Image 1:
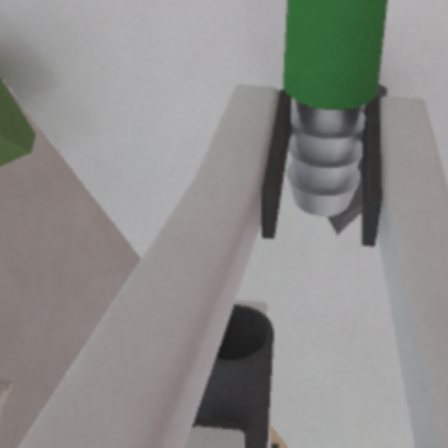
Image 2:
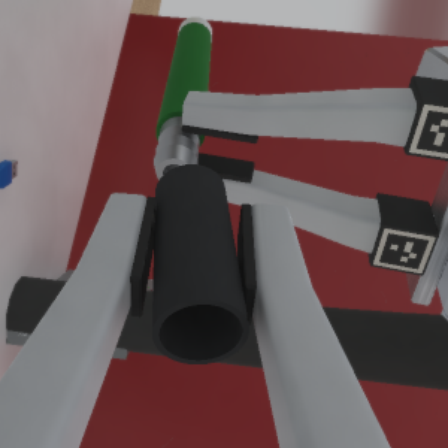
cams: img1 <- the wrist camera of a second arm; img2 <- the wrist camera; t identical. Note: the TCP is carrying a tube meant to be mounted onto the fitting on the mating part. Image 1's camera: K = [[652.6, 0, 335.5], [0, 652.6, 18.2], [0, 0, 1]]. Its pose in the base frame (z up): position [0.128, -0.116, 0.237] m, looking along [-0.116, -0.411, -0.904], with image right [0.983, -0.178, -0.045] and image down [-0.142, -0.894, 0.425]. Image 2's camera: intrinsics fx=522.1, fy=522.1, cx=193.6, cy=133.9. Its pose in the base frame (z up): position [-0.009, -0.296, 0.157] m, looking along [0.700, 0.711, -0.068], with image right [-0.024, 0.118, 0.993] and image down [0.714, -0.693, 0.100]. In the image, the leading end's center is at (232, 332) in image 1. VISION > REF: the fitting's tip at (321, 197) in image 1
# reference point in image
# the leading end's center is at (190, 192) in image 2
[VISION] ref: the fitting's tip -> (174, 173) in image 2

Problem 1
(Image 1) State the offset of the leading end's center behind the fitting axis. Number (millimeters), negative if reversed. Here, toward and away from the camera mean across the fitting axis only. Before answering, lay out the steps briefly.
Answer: Image 1: leading end at (232, 332), fitting at (321, 197)
Image 2: leading end at (190, 192), fitting at (174, 173)
Let g be the gap along the axis, d the offset away from image 1's camera, and s the offset to the right in image 1
s ≈ -15.6 mm
In image 1 it looks 26.6 mm out along the axis: 0.79 g - 0.61 d - 0.05 s = 26.6
In image 2 it looks 4.3 mm across the axis (right is positive): -1.0 d = 4.3
Solving: g = 29.4 mm, d = -4.3 mm
Answer: -4.3
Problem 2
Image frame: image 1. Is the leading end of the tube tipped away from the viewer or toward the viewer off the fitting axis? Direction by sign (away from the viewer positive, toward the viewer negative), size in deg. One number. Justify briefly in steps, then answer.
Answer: Leading end at (232, 332)
20 mm back along its center line: (229, 413)
If it were straight, that would be at (231, 404)
The difference has a component of 9.5 px toward the viewer
At about 4.57 px/mm, that's 9.5 / 4.57 = 2.1 mm
Its rear end leans asin(2.1 / 20) = 6° that way, so its leading end points away from the viewer
Answer: 6
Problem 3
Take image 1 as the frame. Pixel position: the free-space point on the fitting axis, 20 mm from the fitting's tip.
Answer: (315, 280)
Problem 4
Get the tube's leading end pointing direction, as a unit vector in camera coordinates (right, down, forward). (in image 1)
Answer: [0.07, -0.96, -0.28]
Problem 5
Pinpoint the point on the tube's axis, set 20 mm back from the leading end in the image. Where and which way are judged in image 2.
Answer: (194, 253)
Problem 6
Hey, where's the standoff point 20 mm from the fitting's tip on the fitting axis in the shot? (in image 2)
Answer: (167, 216)
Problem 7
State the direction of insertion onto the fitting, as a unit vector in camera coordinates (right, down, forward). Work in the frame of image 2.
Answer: [0.05, -0.50, 0.86]
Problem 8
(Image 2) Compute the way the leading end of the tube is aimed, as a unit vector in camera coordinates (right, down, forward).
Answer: [-0.05, -0.51, 0.86]
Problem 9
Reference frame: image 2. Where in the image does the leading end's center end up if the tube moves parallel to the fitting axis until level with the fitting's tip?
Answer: (196, 130)
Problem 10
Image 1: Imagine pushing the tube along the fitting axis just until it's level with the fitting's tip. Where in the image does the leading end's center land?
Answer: (234, 210)
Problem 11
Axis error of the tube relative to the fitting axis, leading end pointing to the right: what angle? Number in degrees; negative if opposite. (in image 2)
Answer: -6
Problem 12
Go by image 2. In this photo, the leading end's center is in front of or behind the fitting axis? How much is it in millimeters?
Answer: 15.5 mm in front
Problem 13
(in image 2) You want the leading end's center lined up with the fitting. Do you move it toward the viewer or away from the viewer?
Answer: away
